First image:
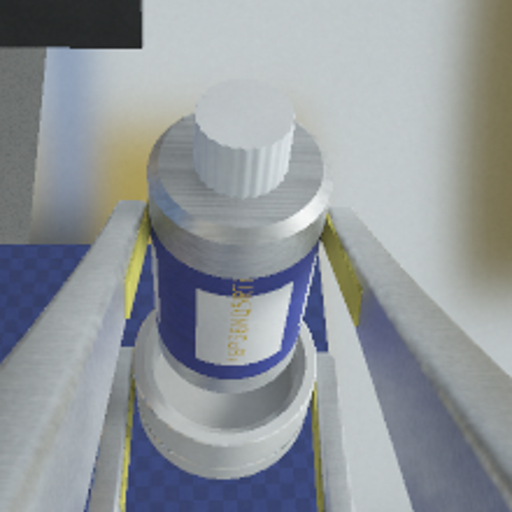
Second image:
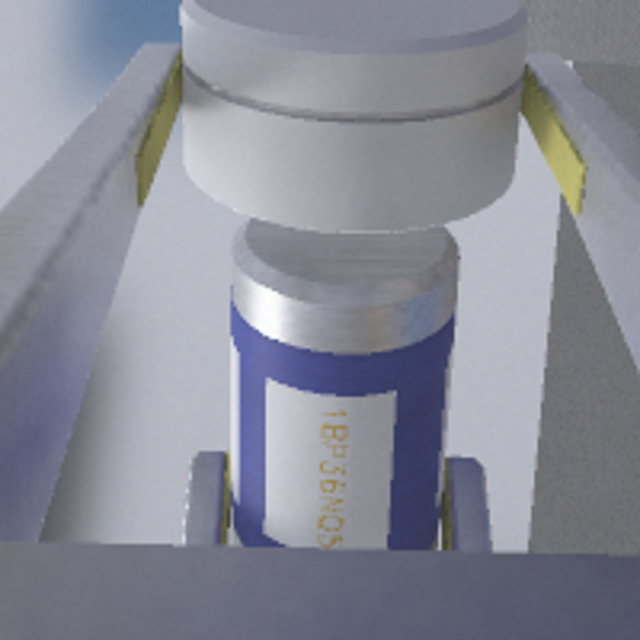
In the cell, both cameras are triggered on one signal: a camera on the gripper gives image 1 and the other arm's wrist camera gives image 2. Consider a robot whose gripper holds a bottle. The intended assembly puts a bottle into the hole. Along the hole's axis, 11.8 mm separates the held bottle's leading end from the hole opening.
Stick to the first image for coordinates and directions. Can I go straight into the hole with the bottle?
Yes. It's lined up and straight, so guide it straight in.
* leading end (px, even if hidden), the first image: (226, 332)
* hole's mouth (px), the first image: (225, 355)
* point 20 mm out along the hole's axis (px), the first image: (228, 314)
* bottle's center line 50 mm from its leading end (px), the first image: (237, 199)
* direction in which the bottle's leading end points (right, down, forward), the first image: [-0.02, 0.62, 0.78]
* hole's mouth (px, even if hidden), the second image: (348, 158)
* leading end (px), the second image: (345, 233)
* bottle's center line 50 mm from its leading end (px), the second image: (335, 514)
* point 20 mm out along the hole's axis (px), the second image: (344, 283)
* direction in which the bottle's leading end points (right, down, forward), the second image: [0.03, -0.95, -0.31]
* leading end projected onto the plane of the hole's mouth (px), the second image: (348, 158)
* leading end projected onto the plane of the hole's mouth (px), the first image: (225, 355)
